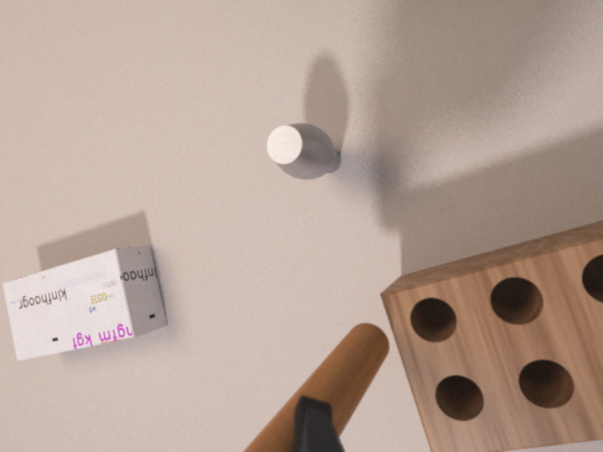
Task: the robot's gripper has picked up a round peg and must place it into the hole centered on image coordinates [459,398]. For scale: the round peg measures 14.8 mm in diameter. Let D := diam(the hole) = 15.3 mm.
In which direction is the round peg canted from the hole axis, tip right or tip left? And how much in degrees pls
1° right
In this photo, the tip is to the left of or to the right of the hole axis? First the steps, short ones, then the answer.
Tip at (369, 341), hole at (459, 398)
Gap along the axis ≈ 5.1 mm
Pushed straight in, it lands at (372, 337)
Its miss has a component of 102.4 px left
Scale that way ≈ 3.08 px/mm
Offset = 102.4 / 3.08 = 33.2 mm
So: Left
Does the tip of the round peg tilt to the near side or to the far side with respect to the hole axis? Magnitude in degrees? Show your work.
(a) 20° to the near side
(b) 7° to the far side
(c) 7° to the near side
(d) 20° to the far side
Tip at (369, 341)
30 mm back along its center line: (341, 380)
If it were straight, that would be at (346, 370)
The difference has a component of 11.7 px to the far side
At about 3.31 px/mm, that's 11.7 / 3.31 = 3.5 mm
Its back end leans asin(3.5 / 30) = 7° that way, so its tip points to the near side
So: c
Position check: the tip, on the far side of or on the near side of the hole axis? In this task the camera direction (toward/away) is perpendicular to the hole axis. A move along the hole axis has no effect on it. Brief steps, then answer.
Tip at (369, 341), hole at (459, 398)
Gap along the axis ≈ 5.1 mm
Pushed straight in, it lands at (372, 337)
Its miss has a component of 17.9 px to the near side
Scale that way ≈ 2.76 px/mm
Offset = 17.9 / 2.76 = 6.5 mm
So: Near side
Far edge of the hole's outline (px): (450, 418)
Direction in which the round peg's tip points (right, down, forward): [0.42, -0.12, 0.90]
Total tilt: 7°
